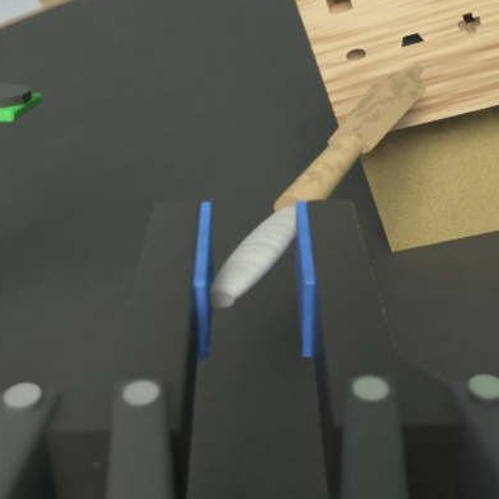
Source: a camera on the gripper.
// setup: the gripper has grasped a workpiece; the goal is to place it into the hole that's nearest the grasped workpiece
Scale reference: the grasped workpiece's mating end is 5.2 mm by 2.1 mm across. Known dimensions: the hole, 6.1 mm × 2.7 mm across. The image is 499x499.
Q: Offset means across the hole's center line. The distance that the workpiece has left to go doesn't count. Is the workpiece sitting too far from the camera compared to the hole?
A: Yes

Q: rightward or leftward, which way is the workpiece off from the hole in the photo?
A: rightward

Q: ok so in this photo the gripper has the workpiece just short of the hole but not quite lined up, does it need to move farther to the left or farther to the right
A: farther to the left

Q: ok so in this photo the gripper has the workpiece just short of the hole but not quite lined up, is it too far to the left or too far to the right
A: too far to the right

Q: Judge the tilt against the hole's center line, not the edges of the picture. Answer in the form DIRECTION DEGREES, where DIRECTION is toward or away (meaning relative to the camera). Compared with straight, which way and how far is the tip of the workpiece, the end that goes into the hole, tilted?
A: toward 6

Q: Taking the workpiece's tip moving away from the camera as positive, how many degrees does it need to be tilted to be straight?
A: 6°

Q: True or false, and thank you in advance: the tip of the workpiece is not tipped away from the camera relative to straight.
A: True

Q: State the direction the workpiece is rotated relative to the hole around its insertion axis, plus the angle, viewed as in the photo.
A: counterclockwise, 12°

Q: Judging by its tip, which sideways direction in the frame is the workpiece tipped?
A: Right

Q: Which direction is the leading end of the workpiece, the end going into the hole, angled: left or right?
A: right

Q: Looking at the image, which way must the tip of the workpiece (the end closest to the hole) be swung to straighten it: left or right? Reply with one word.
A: left
